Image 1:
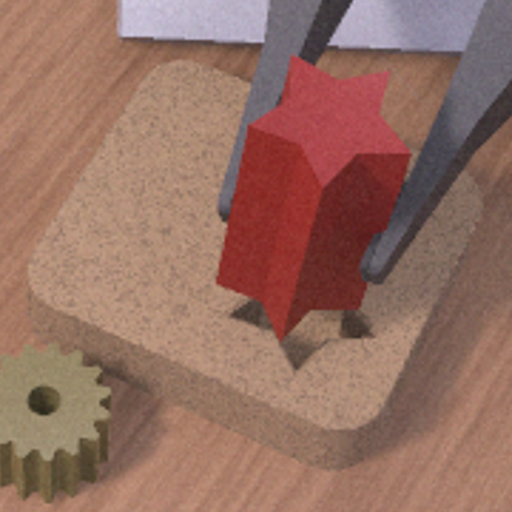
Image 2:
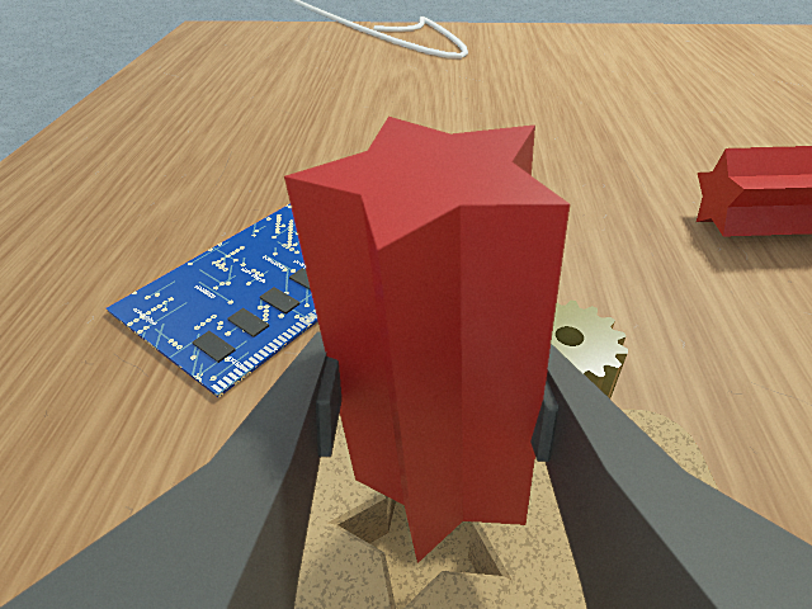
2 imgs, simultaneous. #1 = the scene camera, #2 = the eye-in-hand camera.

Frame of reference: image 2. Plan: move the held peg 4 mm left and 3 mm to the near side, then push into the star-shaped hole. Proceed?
Not yet. Swing the held peg's upper end 3° right, pivoting on its leading end. Then make that move, and push it straight in.
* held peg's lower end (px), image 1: (289, 277)
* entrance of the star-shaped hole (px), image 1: (304, 304)
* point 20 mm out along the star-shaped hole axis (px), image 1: (313, 257)
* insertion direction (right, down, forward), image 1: [0.02, 0.56, 0.83]
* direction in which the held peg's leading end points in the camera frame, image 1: [-0.02, 0.52, 0.86]
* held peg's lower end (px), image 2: (444, 477)
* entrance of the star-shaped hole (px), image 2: (424, 521)
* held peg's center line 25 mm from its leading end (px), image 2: (440, 392)
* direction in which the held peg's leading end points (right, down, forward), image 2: [0.07, 0.76, 0.64]
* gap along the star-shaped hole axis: 13 mm
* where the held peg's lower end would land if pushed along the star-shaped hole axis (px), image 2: (442, 509)
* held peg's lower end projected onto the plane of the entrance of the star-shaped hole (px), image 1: (285, 306)
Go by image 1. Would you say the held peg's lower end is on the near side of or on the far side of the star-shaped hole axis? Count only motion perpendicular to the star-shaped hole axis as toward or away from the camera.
near side
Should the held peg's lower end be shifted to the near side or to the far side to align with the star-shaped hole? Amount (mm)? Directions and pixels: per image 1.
far side, 1 mm
